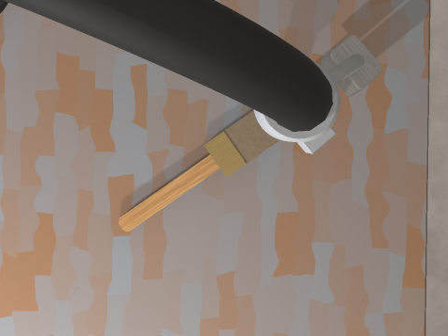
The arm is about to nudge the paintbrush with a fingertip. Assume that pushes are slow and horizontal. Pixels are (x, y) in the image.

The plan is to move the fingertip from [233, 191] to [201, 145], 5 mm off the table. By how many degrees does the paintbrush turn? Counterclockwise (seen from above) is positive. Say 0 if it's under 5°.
27
